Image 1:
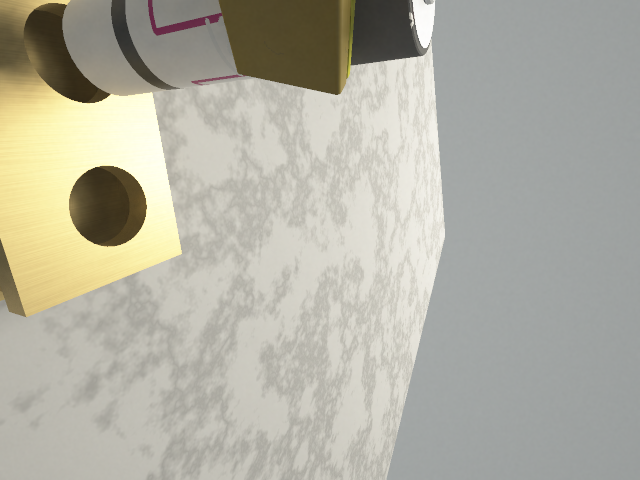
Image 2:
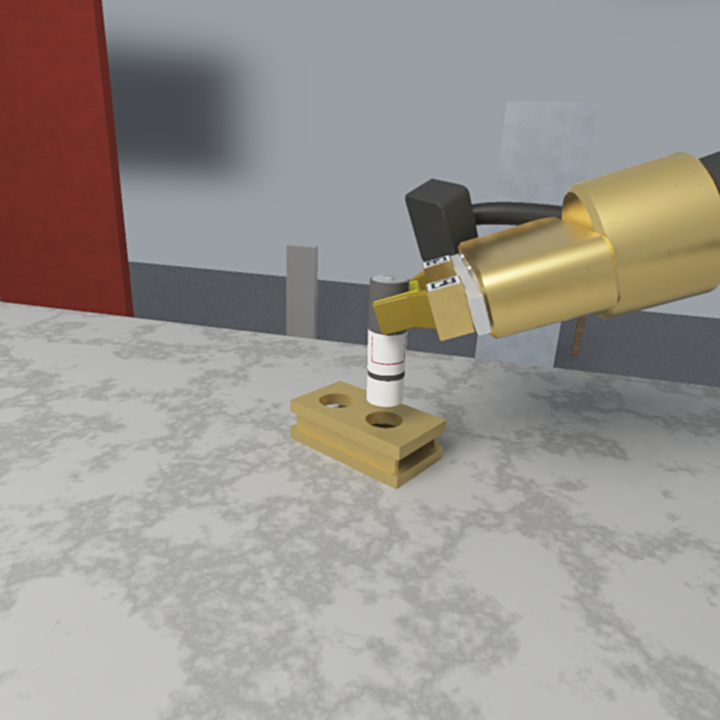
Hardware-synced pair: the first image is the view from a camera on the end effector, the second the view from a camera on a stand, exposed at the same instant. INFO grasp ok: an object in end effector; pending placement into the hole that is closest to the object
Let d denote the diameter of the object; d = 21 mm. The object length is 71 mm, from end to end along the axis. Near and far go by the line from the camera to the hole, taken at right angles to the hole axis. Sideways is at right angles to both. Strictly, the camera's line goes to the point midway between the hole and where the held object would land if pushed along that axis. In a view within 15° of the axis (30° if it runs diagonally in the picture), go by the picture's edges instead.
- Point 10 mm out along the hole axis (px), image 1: (101, 48)
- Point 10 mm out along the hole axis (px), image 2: (385, 404)
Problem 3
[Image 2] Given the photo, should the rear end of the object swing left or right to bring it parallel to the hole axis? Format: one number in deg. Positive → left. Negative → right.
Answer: -2
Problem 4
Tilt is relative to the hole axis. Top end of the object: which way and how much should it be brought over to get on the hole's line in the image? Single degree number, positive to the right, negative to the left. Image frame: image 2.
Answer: 2°
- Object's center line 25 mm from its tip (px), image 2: (386, 358)
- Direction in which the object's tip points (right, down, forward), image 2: [-0.02, 0.93, 0.36]
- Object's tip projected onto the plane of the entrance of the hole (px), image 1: (76, 55)
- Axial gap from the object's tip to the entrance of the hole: 1.31 cm
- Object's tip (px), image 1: (110, 46)
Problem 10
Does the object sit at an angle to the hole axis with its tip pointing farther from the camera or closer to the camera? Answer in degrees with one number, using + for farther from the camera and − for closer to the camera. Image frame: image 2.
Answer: +1
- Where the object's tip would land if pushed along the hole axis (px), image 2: (383, 419)
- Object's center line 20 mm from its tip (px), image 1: (174, 32)
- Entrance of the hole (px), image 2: (384, 419)
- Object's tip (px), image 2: (385, 399)
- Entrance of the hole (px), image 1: (76, 55)
